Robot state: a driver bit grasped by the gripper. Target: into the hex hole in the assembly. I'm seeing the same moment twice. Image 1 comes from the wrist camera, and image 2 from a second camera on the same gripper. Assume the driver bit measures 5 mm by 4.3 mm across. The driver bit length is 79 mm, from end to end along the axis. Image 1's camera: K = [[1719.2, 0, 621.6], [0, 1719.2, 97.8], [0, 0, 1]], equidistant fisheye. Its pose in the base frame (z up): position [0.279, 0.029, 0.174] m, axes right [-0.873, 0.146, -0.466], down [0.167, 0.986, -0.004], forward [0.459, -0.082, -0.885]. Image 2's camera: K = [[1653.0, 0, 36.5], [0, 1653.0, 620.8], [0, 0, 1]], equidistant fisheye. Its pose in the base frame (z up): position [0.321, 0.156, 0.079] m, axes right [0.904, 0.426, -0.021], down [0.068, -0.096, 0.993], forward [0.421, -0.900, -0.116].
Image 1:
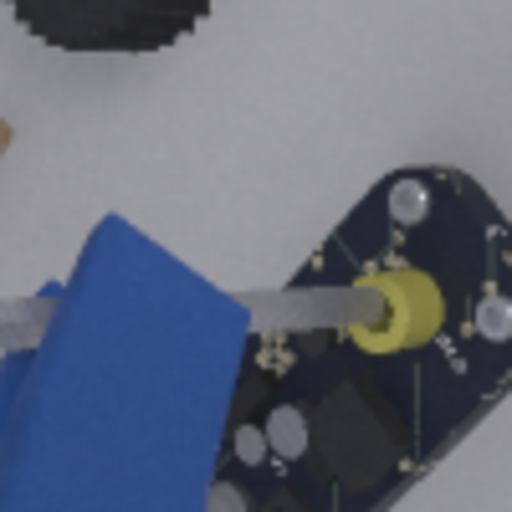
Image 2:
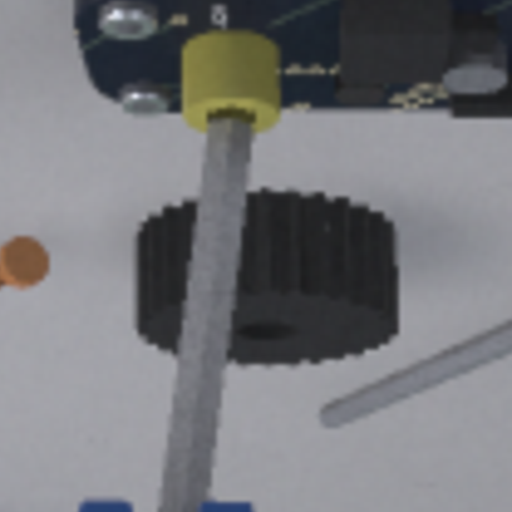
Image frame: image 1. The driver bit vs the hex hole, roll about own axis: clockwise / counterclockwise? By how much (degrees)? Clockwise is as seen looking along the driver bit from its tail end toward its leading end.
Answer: Hard to tell from this view: somewhere between 16° clockwise and 12° counterclockwise. A closer look or another angle would help.
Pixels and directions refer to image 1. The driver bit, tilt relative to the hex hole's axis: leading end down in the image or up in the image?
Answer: Down
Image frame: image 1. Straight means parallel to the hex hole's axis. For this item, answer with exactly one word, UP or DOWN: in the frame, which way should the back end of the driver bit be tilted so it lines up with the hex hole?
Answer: DOWN
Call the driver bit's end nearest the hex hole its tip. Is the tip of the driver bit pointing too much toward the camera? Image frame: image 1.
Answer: No
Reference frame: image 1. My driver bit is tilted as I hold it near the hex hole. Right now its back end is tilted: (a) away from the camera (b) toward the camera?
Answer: b
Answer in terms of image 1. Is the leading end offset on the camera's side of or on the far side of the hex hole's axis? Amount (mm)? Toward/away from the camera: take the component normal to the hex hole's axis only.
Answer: Far side, 1 mm
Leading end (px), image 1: [368, 305]
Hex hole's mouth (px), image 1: [376, 313]
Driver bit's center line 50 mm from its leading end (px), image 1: [92, 320]
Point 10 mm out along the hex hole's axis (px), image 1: [323, 322]
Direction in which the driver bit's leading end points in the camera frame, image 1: [0.37, 0.07, 0.92]
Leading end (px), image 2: [231, 126]
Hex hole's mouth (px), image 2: [231, 117]
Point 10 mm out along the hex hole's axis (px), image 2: [233, 214]
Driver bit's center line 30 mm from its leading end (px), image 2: [193, 425]
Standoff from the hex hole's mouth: 0 mm
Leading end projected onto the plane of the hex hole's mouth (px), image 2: [231, 122]
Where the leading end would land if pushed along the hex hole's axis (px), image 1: [370, 304]
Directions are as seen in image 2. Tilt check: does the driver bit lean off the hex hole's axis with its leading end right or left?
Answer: Right
